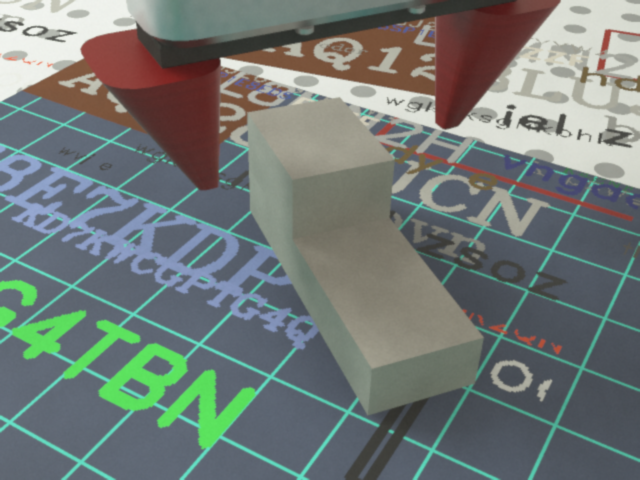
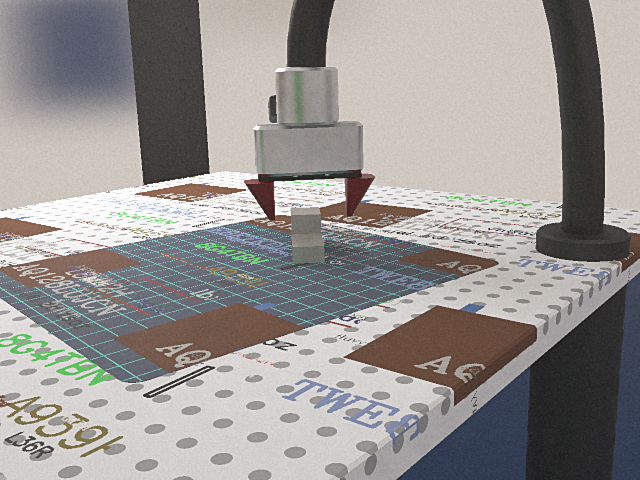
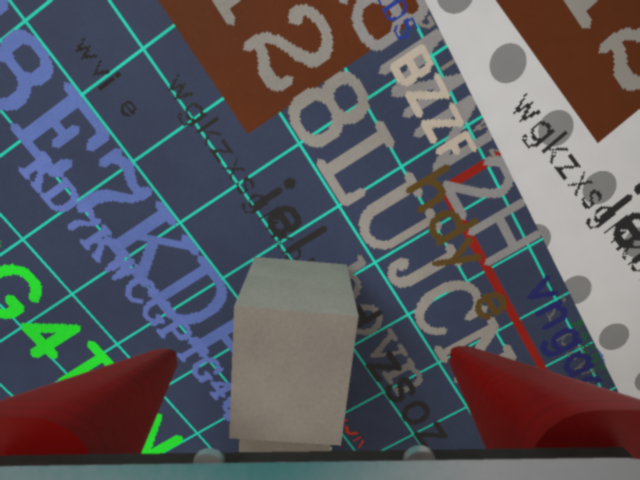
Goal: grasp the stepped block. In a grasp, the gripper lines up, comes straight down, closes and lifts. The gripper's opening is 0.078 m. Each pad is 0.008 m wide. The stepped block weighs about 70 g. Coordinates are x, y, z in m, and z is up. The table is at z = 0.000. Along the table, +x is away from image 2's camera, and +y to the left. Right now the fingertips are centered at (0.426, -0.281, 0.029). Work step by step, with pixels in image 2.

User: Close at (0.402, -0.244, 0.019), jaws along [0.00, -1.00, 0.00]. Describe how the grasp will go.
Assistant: Open fingertips: (239, 234) and (312, 232)
Their height above the table: 0.019 m
Way in: a finger hits the stepped block at (315, 214).
Answer: A finger hits the stepped block on the way in.
